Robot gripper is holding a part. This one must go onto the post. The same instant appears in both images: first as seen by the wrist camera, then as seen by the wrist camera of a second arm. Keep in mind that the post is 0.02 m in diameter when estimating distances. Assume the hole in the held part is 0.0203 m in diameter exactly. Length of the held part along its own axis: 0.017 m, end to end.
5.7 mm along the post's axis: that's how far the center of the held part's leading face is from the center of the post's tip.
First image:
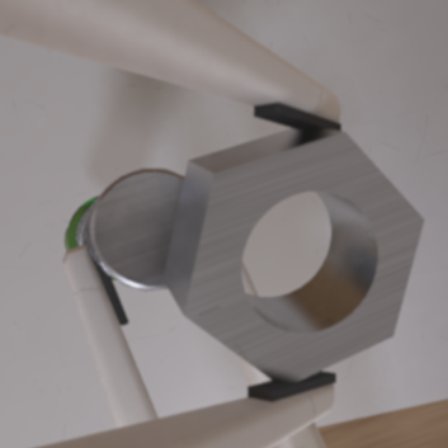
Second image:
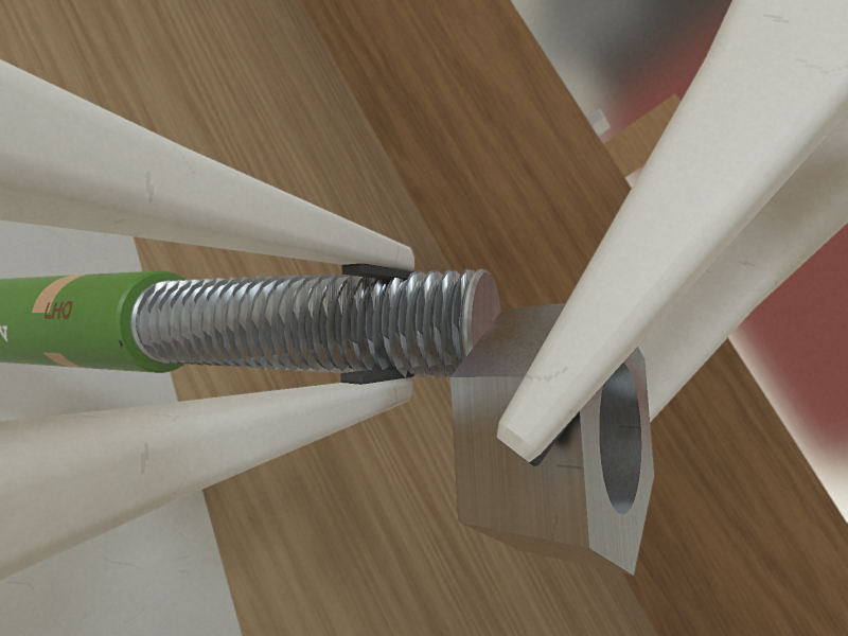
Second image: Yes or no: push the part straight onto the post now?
No. Tilt the part's tail end 3° down in the image and 13° away from the camera, pivoting on its leading end. Move the part 0.017 m up in the image and 0.006 m away from the camera. Then guide it straight on.
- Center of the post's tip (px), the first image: (156, 229)
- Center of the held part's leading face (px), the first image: (274, 237)
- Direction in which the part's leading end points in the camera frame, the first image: [-0.44, -0.23, 0.87]
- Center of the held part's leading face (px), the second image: (508, 427)
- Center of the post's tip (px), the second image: (487, 324)
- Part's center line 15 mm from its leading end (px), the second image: (607, 434)
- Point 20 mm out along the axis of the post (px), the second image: (610, 325)
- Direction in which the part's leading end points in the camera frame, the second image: [-0.80, 0.08, 0.59]
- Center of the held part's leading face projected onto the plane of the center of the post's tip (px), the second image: (473, 424)
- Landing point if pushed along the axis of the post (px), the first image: (263, 238)
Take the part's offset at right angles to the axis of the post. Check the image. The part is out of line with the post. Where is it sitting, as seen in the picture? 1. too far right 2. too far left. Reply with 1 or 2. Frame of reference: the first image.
1
